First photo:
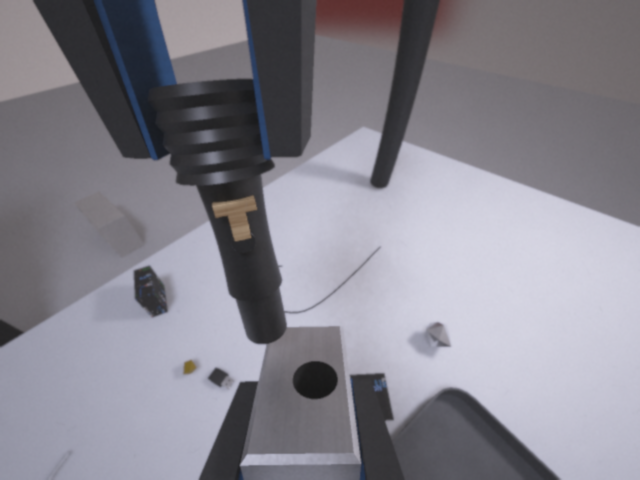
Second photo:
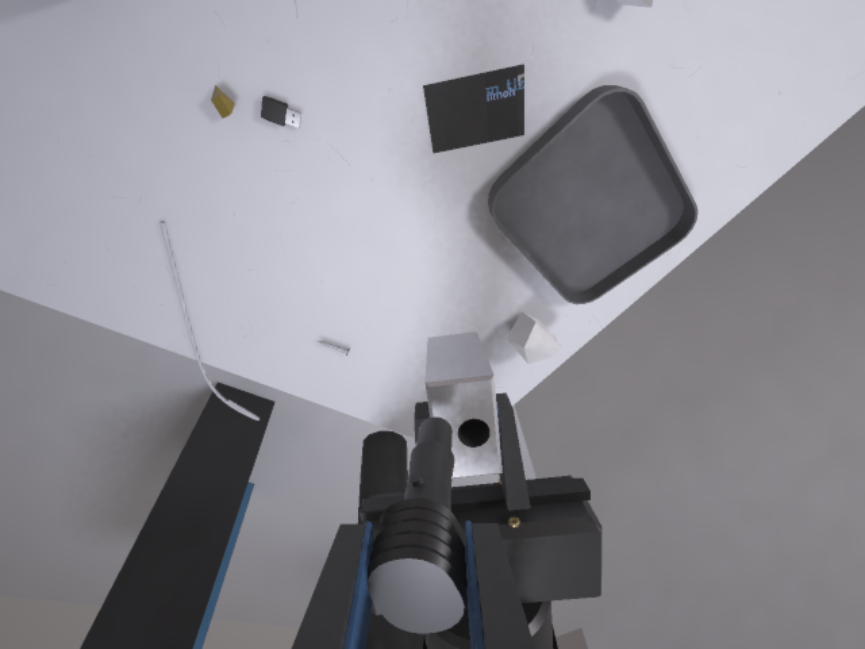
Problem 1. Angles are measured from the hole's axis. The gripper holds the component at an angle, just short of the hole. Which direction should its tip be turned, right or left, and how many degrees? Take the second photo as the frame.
Left, 4 degrees
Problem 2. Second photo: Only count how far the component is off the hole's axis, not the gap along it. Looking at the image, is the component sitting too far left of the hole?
Yes
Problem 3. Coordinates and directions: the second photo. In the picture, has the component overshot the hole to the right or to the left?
It has overshot to the left.
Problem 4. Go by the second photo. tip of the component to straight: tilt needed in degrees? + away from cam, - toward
+3°
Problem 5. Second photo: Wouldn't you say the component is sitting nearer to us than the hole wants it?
Yes
